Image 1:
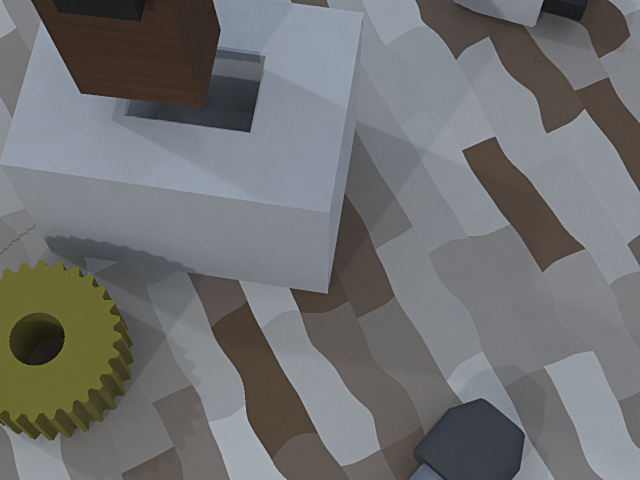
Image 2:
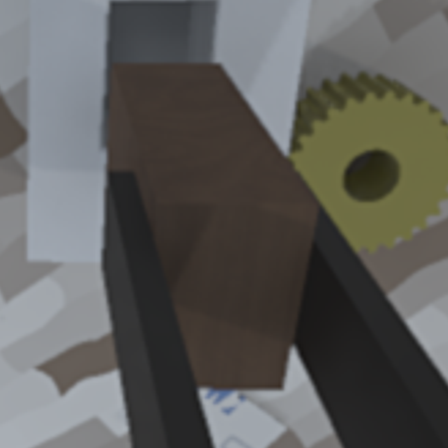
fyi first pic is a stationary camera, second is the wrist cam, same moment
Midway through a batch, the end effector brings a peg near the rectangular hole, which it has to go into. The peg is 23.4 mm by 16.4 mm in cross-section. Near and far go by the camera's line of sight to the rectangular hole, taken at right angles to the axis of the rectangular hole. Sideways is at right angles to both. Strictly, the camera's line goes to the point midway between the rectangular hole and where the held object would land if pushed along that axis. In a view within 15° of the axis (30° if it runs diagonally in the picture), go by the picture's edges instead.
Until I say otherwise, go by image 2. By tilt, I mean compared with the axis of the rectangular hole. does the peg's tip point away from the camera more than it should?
no
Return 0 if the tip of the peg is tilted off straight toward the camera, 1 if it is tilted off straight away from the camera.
0
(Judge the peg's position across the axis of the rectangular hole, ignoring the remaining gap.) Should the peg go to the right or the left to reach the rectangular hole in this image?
The right
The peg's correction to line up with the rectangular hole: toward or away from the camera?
Toward
